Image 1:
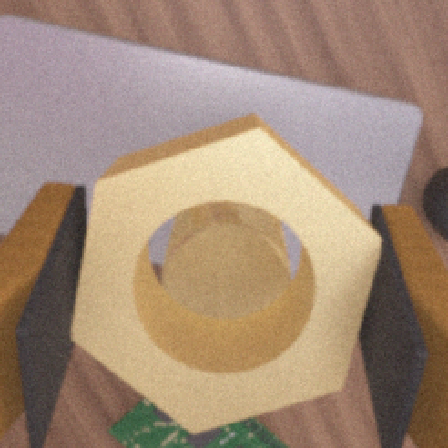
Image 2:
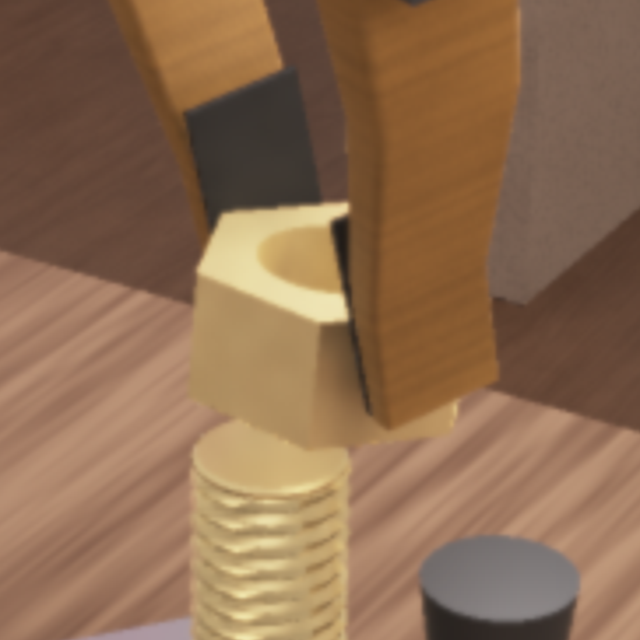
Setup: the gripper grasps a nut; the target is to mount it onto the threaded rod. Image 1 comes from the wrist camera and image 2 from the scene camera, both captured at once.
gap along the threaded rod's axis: 8.2 mm
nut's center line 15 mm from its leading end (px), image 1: (224,277)

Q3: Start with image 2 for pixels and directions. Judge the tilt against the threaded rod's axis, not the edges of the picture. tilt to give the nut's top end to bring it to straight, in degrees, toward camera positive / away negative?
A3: +2°

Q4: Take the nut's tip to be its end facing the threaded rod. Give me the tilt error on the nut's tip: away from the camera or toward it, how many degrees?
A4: Toward the camera, 2°
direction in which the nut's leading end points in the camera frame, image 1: [-0.02, -0.27, 0.96]

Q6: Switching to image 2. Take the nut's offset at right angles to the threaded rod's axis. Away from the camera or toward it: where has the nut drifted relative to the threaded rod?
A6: Away from it

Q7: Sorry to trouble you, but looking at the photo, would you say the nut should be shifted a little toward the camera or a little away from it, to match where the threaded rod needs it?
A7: toward
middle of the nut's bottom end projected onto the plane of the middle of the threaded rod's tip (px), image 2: (327,433)
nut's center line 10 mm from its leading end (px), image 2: (334,323)
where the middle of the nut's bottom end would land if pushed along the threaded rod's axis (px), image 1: (225,230)
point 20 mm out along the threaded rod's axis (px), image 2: (271,331)
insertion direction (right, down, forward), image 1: [-0.01, -0.34, 0.94]
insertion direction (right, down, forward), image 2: [0.00, 0.89, 0.46]
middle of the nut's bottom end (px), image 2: (328,384)
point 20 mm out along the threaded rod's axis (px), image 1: (225,338)
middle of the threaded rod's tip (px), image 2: (270,451)
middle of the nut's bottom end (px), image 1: (225,247)
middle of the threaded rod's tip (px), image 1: (226,285)
